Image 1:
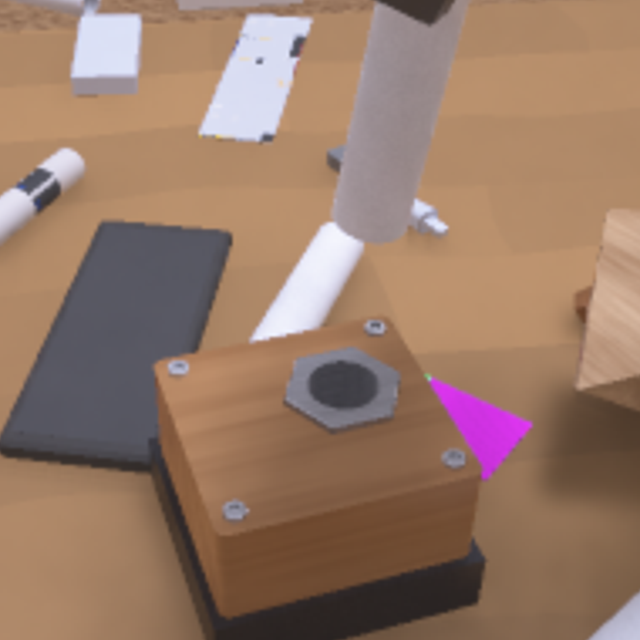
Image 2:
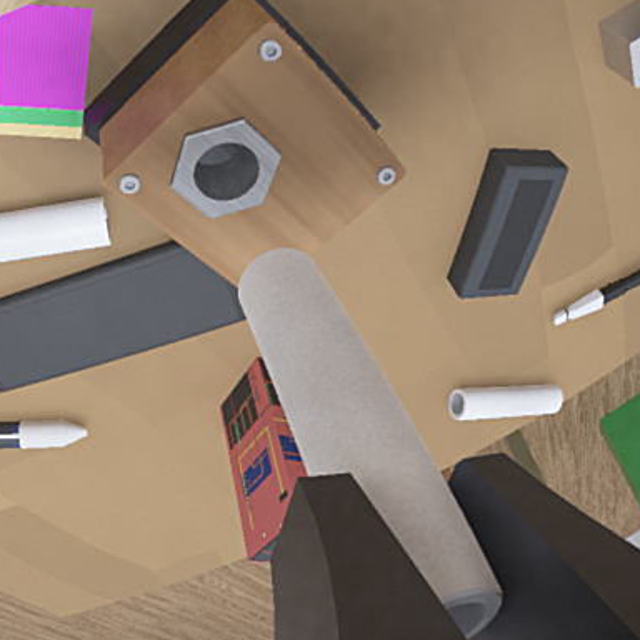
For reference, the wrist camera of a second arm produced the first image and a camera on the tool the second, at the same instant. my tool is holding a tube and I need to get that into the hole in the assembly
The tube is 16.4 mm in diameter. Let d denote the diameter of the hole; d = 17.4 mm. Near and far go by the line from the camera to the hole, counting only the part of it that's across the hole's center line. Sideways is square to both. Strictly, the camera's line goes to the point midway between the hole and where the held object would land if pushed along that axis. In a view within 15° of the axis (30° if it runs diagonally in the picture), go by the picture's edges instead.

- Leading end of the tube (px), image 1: (370, 218)
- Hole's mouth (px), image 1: (343, 384)
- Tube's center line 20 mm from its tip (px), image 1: (388, 140)
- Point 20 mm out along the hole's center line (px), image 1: (346, 319)
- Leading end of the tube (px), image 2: (279, 285)
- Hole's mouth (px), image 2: (226, 172)
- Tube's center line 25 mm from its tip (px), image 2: (320, 366)
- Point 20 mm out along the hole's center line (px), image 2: (243, 217)
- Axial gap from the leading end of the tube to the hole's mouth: 49 mm
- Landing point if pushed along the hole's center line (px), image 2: (228, 157)
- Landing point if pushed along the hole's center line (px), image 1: (359, 390)
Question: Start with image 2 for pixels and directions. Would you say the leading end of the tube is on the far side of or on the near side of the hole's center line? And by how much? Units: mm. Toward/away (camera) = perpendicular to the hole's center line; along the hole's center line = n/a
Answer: 4 mm to the near side
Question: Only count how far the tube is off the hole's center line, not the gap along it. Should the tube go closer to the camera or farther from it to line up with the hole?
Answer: Farther
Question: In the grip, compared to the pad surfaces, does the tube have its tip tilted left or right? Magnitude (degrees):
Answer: 0°
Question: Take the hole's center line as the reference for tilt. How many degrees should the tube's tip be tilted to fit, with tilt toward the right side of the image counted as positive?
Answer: 5°
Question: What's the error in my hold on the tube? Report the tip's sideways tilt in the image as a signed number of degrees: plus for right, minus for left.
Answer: -5°
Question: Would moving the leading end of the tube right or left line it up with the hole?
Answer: Left
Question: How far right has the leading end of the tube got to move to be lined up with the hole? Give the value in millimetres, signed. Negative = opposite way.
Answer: -2
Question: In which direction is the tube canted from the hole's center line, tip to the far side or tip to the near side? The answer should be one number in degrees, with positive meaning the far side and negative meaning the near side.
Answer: 8
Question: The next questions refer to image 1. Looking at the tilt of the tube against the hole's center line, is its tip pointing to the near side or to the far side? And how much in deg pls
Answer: 5° to the far side
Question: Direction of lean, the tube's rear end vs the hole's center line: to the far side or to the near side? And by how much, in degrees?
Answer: 5° to the near side
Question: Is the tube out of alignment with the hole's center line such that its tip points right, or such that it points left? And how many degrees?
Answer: 8° left
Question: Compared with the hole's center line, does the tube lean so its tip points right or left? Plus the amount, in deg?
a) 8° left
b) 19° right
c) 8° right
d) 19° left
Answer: a
